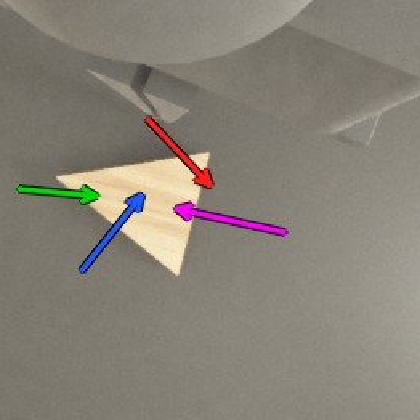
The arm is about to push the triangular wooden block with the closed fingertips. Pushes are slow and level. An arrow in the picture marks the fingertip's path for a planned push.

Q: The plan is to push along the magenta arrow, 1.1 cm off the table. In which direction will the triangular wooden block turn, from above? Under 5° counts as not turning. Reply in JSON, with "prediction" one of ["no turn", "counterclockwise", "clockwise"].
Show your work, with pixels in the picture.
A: The push goes from (284, 232) to (177, 208).
In the picture, it goes mostly left.
The center of mass is at (148, 201).
The push's line passes through the center of mass.
Pushing left, through the center of mass, slides it with almost no turn.
Answer: {"prediction": "no turn"}
